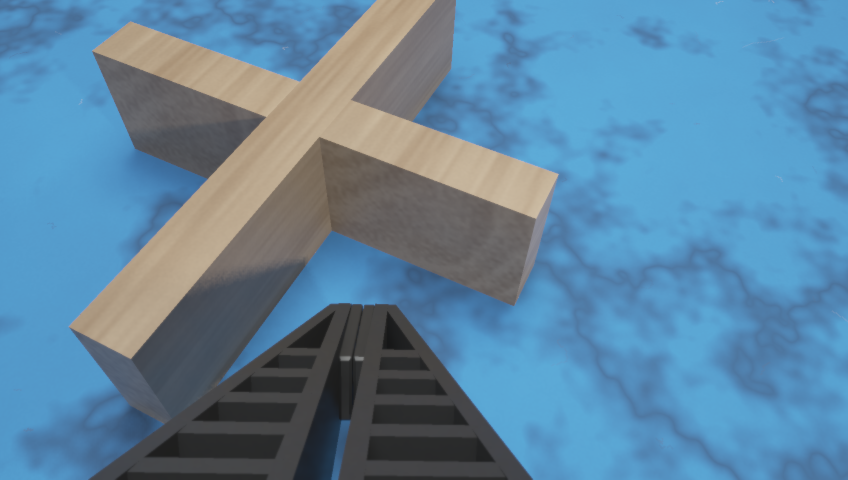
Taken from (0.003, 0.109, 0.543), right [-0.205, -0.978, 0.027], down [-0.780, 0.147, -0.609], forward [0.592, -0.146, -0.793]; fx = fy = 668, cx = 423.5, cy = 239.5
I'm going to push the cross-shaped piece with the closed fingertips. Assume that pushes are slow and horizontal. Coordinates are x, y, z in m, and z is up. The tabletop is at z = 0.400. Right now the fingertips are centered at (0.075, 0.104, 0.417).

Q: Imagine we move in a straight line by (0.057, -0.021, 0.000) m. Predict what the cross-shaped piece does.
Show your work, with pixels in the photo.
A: The push goes from (363, 331) to (409, 135).
In the photo, it goes mostly up.
The center of mass is at (316, 159).
The push's line passes right of the center of mass.
Pushing up, right of the center of mass, turns it counterclockwise.
Answer: It slides, and turns counterclockwise by about 25° (seen from above).

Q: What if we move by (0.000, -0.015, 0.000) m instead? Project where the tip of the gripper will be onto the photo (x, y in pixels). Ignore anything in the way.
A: (433, 319)

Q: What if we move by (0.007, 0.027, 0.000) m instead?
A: (231, 322)

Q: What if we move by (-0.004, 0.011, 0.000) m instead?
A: (315, 357)

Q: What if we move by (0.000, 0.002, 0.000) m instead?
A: (356, 332)

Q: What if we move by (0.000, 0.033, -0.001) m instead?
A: (204, 359)

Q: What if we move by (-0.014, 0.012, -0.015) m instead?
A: (323, 431)
